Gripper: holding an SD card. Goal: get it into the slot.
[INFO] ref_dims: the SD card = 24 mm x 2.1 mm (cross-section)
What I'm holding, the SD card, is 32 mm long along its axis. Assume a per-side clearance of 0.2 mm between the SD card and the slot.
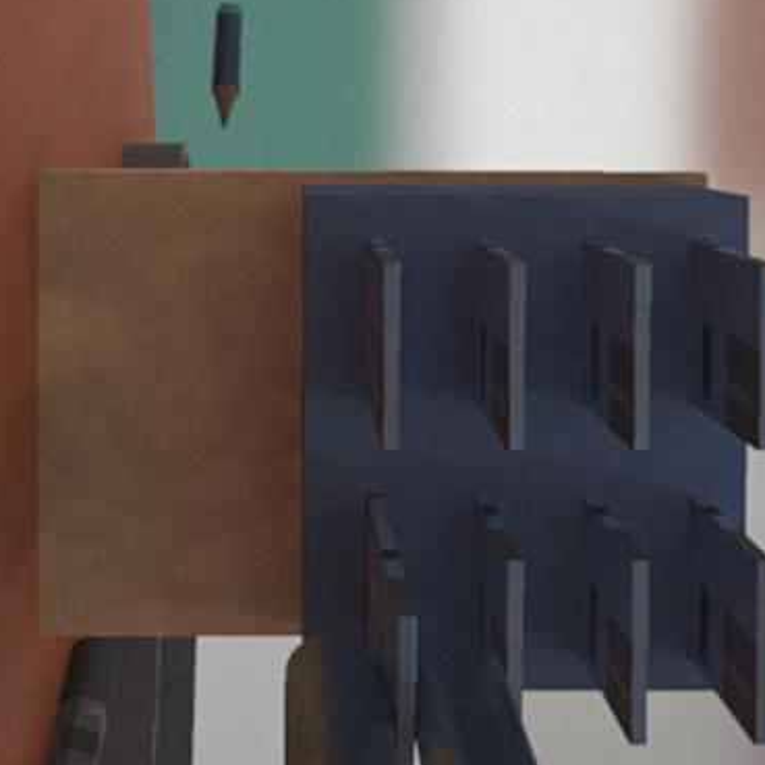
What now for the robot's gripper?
It's lined up and straight, so guide it straight in.
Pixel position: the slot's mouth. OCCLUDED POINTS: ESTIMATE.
(374, 576)
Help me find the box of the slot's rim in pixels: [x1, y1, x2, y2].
[365, 494, 383, 657]
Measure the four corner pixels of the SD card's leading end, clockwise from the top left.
(367, 496), (382, 496), (381, 658), (367, 658)
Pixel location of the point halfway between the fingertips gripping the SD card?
(393, 673)
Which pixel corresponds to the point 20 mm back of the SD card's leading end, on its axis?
(392, 658)
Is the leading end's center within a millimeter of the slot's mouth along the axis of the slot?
Yes
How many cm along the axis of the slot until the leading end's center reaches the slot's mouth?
0.02 cm
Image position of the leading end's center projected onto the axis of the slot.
(374, 576)
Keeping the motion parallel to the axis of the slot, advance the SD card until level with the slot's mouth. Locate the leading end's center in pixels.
(374, 576)
